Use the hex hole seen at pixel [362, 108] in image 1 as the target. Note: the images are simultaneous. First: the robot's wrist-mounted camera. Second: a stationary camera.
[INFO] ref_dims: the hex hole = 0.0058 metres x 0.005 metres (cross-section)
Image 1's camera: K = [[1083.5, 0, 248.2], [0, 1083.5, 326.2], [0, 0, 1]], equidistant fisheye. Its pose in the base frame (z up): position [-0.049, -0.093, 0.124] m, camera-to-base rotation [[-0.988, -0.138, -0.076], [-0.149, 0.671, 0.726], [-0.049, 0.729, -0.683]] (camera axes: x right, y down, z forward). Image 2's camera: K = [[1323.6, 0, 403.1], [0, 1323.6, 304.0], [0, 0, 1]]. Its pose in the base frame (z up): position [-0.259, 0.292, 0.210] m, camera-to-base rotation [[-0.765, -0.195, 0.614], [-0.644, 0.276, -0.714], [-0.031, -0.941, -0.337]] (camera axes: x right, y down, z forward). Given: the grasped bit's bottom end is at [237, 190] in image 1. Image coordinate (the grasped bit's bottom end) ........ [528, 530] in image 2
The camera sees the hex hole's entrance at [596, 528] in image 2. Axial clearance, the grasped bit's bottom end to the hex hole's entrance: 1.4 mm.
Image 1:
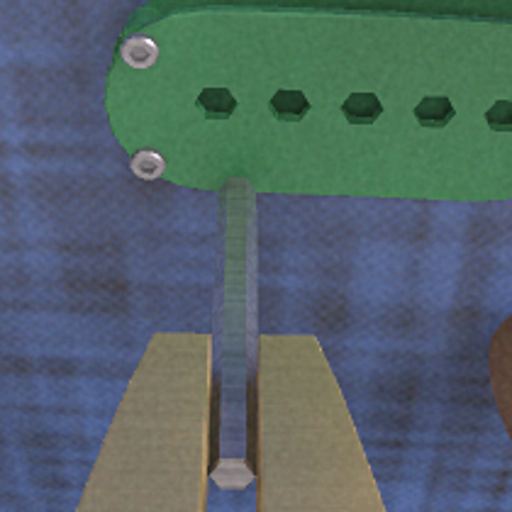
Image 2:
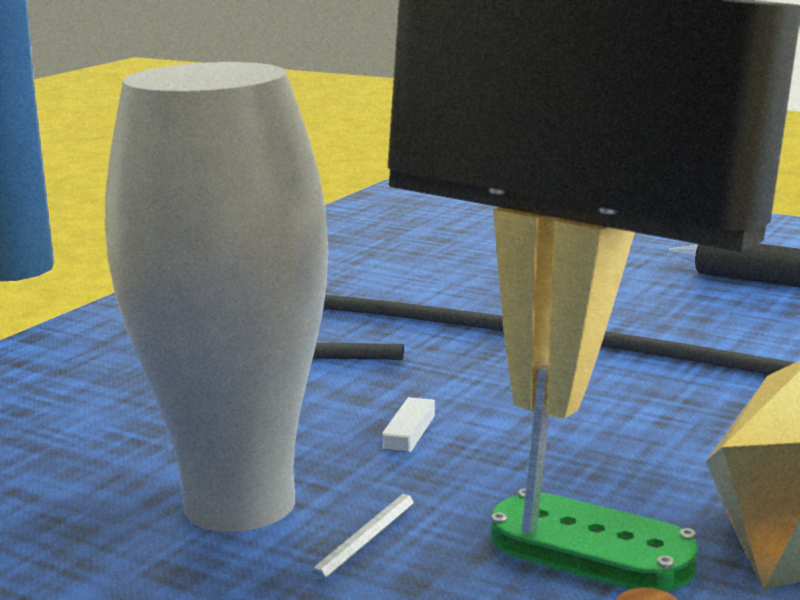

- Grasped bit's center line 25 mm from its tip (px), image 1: [235, 304]
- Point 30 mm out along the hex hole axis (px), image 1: [370, 267]
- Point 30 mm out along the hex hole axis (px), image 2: [598, 438]
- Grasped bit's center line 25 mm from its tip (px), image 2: [537, 453]
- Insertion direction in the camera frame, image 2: [0.03, 0.94, 0.34]
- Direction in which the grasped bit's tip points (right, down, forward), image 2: [-0.07, 0.96, 0.26]
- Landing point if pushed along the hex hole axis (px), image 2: [528, 534]
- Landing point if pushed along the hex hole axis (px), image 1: [237, 183]
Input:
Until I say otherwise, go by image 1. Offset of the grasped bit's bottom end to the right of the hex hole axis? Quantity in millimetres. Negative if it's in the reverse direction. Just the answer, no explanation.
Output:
-16.3
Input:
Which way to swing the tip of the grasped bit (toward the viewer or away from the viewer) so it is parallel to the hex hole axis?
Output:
Toward
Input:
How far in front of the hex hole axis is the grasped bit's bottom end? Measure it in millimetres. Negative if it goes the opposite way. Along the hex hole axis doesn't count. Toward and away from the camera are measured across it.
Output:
-13.2
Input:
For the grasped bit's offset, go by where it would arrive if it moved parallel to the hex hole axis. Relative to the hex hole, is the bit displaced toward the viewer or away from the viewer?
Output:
Away from the viewer
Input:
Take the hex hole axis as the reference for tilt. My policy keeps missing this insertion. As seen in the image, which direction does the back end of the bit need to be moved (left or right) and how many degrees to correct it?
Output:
Left, 3 degrees
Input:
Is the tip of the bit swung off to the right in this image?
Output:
No.
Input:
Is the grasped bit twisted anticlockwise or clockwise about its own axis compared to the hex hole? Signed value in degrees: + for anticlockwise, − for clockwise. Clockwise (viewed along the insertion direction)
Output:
-1
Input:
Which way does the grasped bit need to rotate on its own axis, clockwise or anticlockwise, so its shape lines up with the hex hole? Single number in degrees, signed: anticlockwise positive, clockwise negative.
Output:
1
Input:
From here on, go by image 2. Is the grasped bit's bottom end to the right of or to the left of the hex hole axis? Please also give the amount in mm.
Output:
Left, 20.3 mm
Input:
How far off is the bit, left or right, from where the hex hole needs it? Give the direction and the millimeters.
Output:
20.3 mm left
